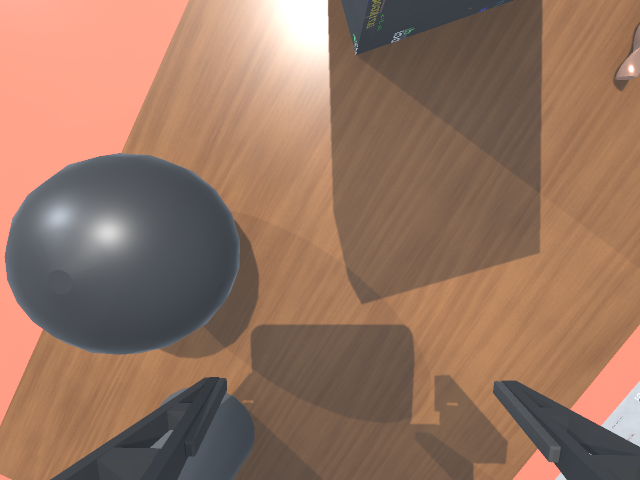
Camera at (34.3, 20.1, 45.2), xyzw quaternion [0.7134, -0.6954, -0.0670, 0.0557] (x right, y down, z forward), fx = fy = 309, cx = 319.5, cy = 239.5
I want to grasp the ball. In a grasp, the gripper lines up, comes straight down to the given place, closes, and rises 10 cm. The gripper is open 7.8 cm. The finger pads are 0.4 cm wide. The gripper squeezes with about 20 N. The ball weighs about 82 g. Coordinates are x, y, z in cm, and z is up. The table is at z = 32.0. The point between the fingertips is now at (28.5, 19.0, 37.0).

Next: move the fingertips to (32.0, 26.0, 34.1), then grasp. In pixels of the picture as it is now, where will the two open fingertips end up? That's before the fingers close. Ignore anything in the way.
(58, 244) and (268, 245)

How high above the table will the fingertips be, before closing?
2.1 cm

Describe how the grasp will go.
It's held firmly, and lifts cleanly.
